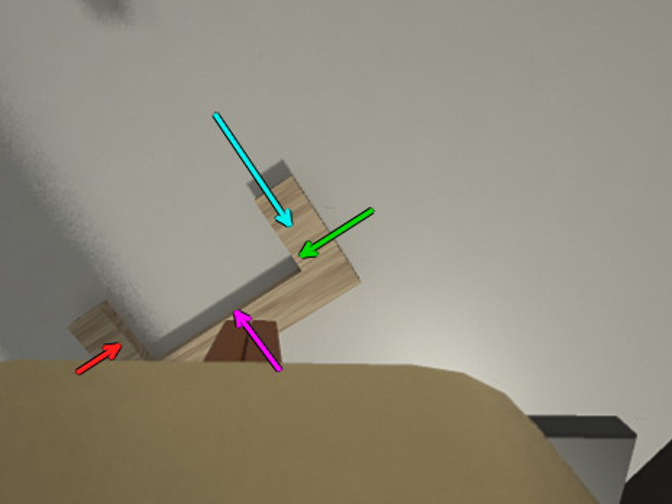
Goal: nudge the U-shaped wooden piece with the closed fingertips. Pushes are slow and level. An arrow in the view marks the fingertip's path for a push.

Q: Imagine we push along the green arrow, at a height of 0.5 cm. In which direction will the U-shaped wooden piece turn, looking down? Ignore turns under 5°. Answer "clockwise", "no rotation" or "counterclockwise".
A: no rotation
